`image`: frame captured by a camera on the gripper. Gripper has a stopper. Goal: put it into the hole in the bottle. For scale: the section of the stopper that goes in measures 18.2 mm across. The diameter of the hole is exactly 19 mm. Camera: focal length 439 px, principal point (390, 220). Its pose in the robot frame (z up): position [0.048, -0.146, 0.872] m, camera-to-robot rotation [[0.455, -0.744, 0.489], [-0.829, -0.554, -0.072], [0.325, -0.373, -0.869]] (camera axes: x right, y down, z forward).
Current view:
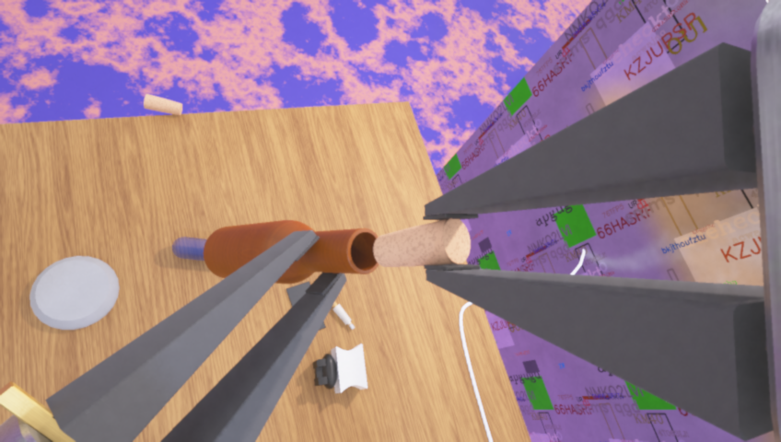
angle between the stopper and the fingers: 21°
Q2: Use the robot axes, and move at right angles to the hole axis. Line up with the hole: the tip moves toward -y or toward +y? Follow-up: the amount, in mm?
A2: 3.4 mm +y
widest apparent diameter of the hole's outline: 39 px
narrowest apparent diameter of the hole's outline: 29 px
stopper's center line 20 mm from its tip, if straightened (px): (415, 250)
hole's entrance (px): (365, 251)
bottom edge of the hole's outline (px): (365, 270)
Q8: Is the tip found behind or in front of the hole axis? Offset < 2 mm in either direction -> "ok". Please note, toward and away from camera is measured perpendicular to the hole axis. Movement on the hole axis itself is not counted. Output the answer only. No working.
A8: behind
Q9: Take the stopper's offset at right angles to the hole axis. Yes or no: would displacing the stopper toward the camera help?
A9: Yes
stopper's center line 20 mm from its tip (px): (416, 246)
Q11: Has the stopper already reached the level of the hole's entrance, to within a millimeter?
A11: no
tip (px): (385, 250)
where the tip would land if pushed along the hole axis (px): (373, 251)
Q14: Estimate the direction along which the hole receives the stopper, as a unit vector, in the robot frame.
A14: [0.00, 0.49, -0.87]
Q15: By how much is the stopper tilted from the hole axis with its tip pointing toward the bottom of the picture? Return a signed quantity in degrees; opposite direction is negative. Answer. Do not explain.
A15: 6
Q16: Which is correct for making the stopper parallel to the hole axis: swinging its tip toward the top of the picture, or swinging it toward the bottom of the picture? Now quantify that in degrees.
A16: 6° up
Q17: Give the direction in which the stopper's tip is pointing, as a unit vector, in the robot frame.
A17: [-0.10, 0.46, -0.88]
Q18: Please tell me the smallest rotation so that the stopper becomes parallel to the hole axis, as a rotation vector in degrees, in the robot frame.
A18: [2, -5, -3]
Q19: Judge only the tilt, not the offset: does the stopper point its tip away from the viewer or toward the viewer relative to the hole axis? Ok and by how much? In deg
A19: 2° toward
